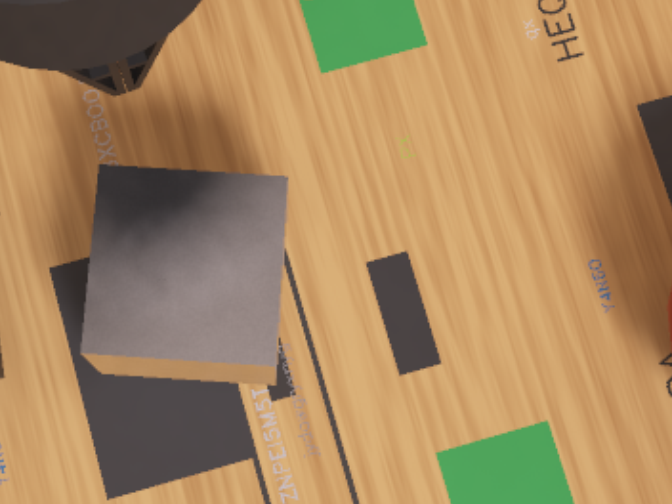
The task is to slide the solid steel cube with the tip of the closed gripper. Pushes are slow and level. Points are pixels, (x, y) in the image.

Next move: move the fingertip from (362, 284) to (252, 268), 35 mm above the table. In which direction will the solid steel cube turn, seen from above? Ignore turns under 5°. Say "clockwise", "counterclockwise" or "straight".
straight
